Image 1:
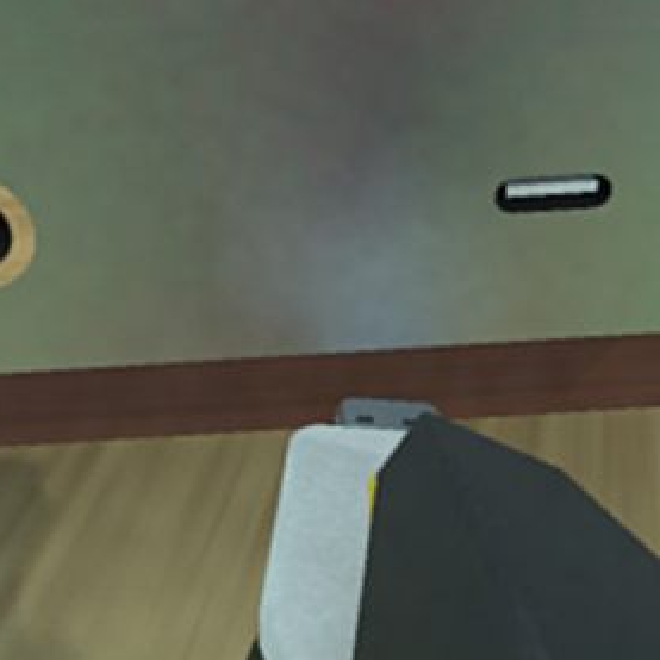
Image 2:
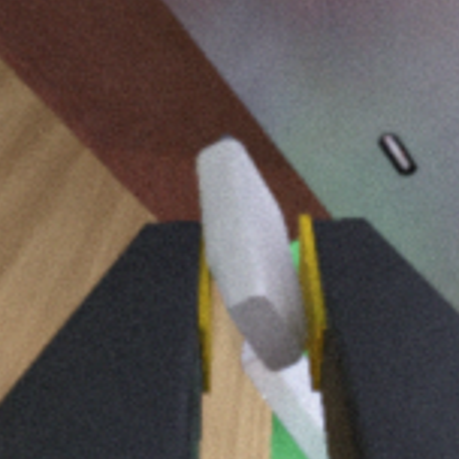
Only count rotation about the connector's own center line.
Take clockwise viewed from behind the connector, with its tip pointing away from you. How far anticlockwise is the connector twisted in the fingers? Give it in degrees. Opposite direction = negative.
26
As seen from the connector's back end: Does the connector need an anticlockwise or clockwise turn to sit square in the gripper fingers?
clockwise
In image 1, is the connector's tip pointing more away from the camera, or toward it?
away
